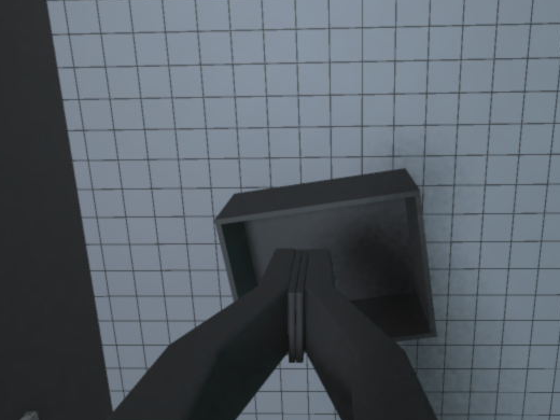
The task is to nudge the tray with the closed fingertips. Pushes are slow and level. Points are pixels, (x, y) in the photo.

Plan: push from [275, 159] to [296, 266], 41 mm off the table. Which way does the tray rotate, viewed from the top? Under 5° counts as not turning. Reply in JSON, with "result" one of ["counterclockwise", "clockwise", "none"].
{"result": "counterclockwise"}
